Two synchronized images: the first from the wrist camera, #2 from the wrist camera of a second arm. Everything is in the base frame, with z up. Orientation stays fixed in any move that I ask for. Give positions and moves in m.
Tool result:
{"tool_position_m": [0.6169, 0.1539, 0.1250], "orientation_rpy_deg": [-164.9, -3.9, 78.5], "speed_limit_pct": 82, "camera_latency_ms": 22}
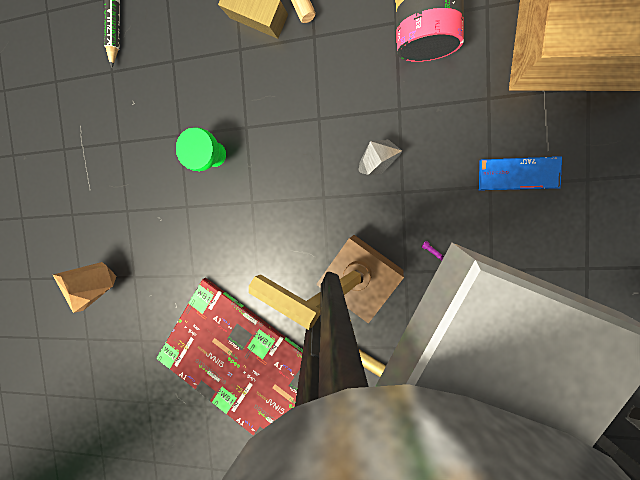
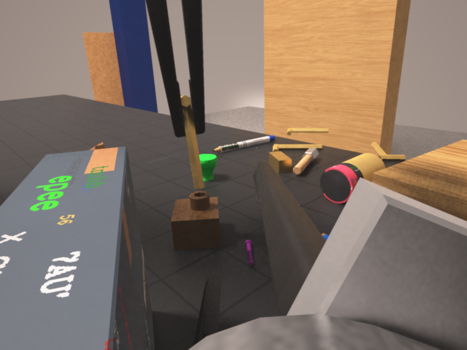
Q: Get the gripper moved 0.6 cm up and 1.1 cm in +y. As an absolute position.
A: [0.6169, 0.1649, 0.1310]
